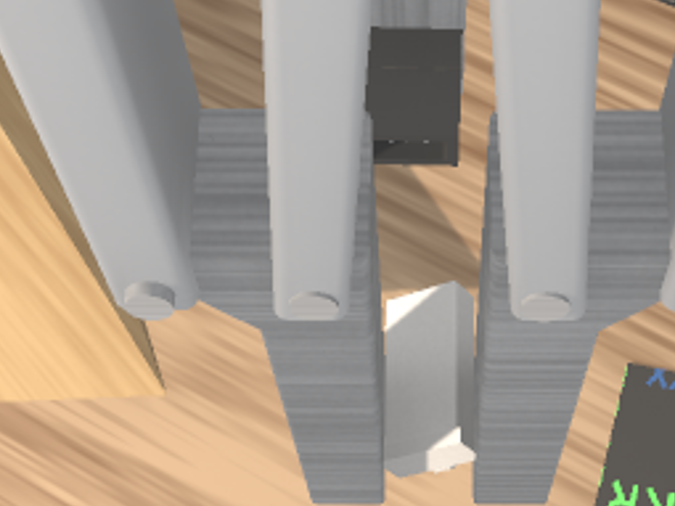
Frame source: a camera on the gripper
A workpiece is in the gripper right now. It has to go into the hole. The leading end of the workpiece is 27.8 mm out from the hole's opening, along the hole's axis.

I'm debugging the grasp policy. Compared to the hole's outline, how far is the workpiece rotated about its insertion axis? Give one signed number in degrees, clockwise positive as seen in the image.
-30.7°
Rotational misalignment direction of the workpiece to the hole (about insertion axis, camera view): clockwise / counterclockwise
counterclockwise
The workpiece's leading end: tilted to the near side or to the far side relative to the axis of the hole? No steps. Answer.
far side
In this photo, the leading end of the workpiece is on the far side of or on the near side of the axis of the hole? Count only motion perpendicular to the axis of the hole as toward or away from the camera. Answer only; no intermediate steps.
near side
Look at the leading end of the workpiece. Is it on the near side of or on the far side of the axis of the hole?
near side
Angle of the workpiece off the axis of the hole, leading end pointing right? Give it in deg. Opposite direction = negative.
-1.5
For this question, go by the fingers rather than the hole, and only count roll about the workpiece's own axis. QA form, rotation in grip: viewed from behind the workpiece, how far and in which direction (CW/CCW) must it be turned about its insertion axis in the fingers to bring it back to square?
30.7° CW
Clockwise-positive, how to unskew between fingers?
+30.7°
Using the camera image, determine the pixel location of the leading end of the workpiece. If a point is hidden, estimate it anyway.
(429, 297)
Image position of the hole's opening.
(408, 150)
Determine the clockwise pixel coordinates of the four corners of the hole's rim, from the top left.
(368, 140), (447, 142), (446, 160), (370, 158)
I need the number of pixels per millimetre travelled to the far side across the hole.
3.3
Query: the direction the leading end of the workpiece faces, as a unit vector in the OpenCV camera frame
[0.01, -0.92, 0.39]
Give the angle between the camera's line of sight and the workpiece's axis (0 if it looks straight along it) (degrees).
60.0°
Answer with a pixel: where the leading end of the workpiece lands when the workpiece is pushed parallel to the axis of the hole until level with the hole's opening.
(436, 102)
